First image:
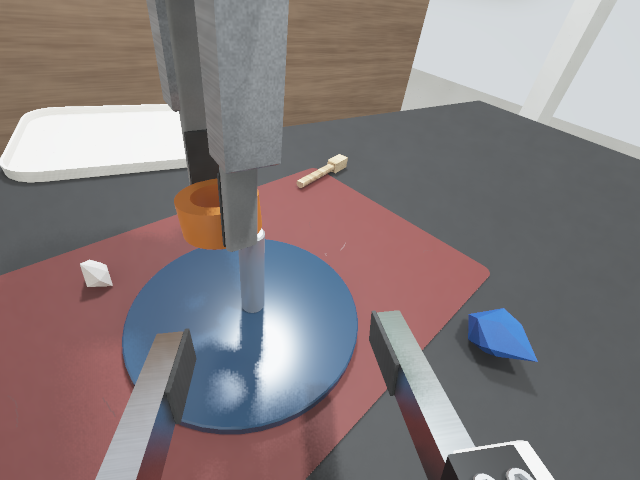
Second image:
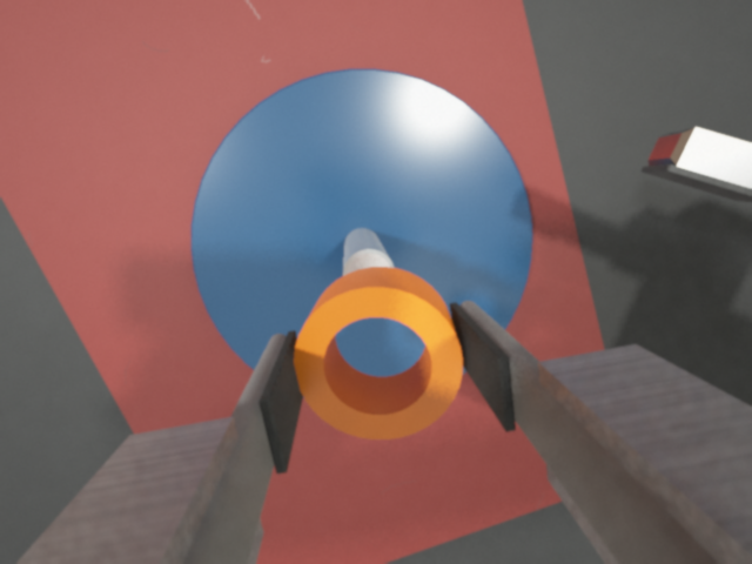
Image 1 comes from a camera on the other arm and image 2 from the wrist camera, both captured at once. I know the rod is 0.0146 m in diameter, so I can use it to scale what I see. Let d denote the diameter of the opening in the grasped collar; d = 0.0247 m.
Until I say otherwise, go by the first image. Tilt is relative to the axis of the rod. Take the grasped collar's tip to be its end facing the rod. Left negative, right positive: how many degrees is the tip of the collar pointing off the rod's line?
5°

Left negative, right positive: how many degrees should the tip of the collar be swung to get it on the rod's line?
-5°

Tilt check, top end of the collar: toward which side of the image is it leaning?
Left

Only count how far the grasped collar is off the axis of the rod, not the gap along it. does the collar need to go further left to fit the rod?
no

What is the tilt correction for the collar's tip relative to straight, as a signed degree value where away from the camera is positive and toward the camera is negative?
+6°

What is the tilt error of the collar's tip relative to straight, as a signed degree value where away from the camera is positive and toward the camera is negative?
-6°

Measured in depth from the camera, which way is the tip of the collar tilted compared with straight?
Toward the camera

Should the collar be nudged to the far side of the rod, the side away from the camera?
Yes
